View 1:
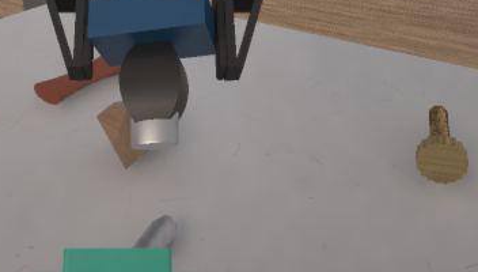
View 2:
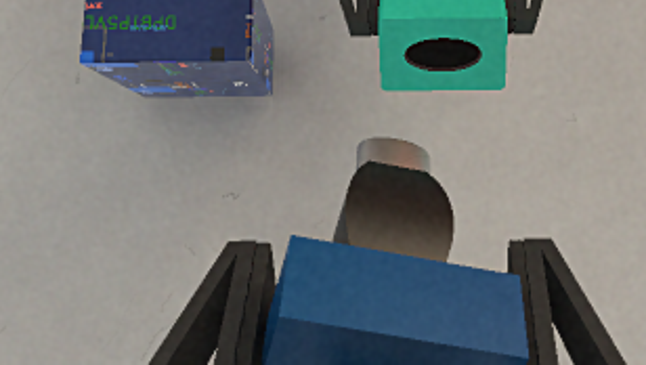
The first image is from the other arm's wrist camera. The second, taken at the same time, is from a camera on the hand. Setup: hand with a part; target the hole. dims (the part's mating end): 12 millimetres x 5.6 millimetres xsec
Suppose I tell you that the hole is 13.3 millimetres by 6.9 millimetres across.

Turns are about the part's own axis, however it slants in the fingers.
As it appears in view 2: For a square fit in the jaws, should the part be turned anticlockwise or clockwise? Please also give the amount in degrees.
15.4° anticlockwise
